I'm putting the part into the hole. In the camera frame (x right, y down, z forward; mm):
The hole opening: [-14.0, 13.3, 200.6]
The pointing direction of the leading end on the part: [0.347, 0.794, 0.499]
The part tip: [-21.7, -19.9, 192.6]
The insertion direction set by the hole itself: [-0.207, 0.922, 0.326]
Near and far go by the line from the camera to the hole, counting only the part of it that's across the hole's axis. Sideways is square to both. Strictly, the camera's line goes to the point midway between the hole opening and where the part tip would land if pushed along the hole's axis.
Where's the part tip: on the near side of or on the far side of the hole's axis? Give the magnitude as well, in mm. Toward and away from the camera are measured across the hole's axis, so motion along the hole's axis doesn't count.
Far side, 3.9 mm
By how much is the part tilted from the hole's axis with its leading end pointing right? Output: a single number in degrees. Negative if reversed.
32
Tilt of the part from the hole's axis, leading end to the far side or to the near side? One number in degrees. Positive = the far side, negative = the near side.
13
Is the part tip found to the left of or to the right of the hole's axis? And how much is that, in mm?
Left, 14.4 mm
